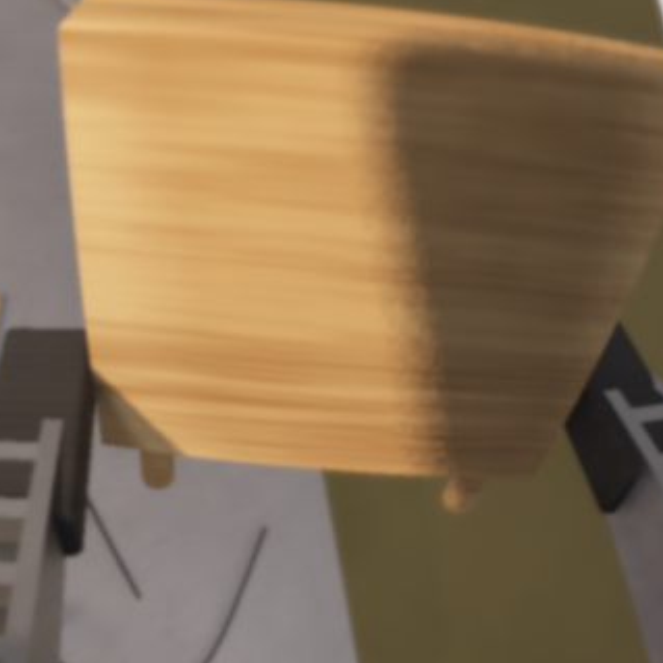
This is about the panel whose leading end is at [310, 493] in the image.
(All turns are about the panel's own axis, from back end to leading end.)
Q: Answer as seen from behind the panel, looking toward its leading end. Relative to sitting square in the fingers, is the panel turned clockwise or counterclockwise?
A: Clockwise
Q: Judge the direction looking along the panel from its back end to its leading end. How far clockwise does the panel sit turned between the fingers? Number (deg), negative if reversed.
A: 9
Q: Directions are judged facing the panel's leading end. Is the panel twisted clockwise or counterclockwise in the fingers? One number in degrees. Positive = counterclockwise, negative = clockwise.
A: 9
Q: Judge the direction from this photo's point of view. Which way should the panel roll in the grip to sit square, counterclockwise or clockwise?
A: Counterclockwise
